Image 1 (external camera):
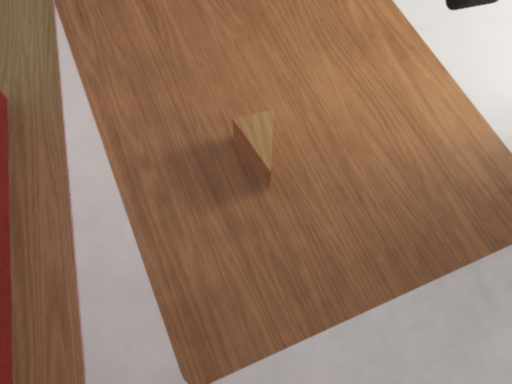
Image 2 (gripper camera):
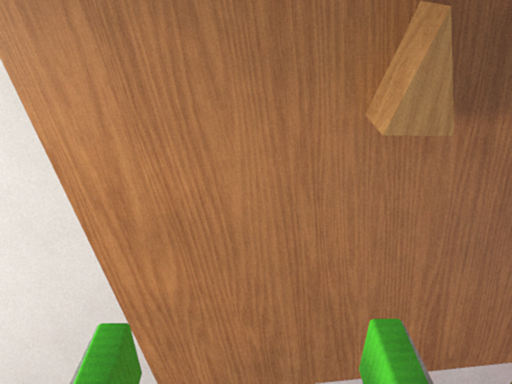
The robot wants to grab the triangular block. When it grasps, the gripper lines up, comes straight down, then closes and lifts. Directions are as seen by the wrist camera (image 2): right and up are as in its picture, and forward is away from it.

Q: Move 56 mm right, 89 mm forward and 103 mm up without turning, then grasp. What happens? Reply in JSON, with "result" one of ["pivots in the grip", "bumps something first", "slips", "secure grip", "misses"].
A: {"result": "bumps something first"}
